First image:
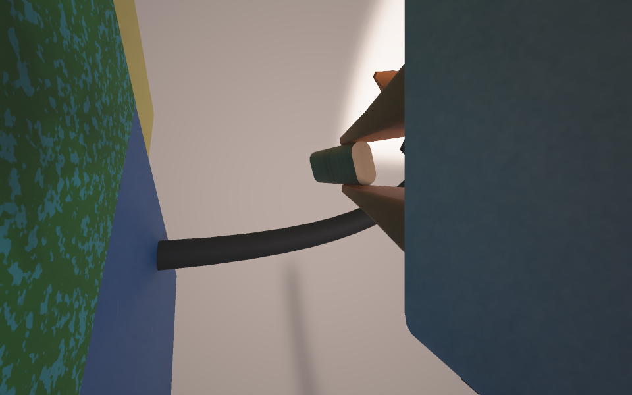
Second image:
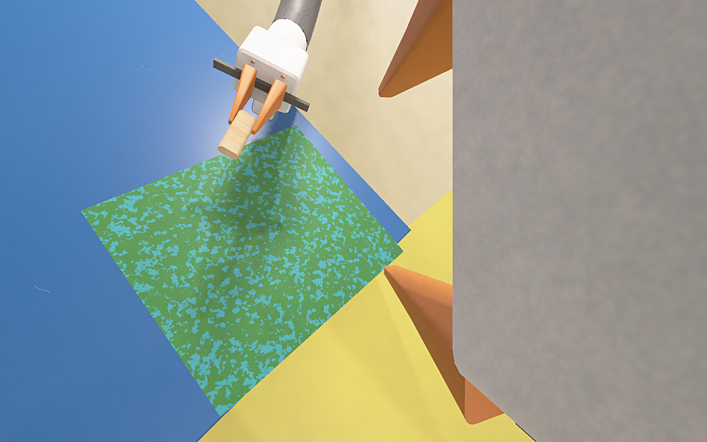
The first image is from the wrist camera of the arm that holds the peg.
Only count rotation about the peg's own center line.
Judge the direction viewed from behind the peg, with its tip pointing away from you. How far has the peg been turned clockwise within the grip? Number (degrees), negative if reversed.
-13
